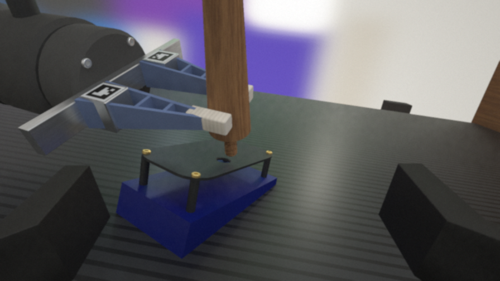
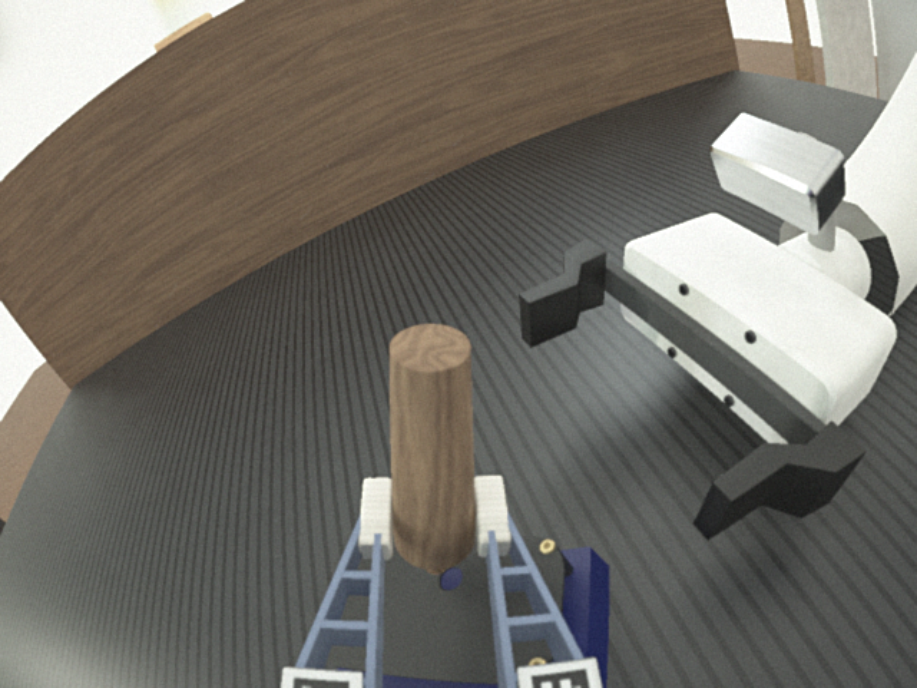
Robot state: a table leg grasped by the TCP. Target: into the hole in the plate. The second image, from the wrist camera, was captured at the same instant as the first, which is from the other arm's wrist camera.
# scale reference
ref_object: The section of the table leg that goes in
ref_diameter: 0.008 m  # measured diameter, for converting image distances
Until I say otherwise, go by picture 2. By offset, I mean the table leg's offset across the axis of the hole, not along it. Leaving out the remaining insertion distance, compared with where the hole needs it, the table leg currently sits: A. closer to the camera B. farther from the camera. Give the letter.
B
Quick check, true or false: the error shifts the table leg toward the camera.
False
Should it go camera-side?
Yes.
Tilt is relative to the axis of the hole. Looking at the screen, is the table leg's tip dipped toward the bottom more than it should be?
Yes
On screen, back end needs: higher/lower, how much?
Lower, 21°
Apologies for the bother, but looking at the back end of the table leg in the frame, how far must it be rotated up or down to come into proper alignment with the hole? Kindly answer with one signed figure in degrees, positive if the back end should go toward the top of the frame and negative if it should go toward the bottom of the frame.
-21°
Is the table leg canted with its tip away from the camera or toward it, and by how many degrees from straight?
Tip away from the camera, 21°
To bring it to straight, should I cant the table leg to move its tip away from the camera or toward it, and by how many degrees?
Tip toward the camera, 21°
